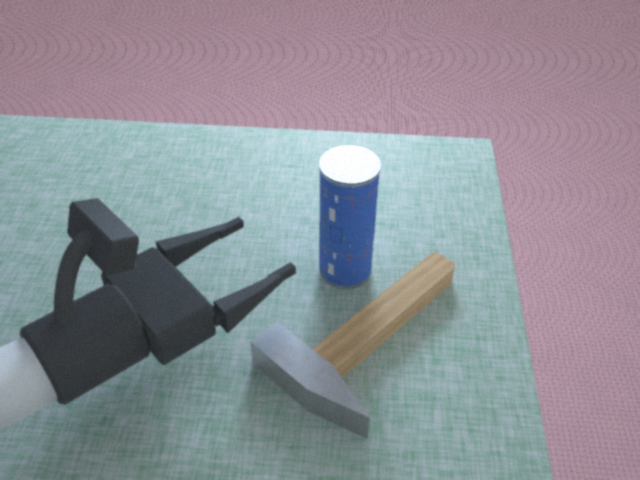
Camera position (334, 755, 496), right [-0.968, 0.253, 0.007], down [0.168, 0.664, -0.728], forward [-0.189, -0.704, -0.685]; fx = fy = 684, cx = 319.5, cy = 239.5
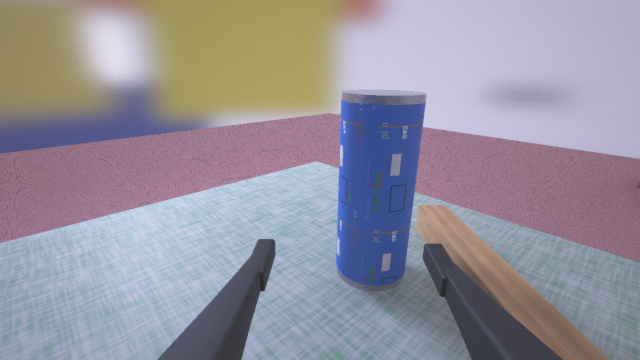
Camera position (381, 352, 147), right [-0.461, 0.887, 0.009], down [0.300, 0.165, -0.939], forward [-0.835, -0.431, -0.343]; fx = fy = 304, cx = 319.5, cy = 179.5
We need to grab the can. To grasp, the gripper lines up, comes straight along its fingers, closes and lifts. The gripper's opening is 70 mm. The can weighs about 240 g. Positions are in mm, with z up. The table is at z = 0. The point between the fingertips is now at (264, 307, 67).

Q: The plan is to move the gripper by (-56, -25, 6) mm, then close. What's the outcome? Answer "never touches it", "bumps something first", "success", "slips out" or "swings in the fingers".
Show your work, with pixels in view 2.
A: Open fingertips: (293, 188) and (399, 191)
Their height above the table: 73 mm
Way in: a finger hits the can at (402, 199).
Answer: bumps something first
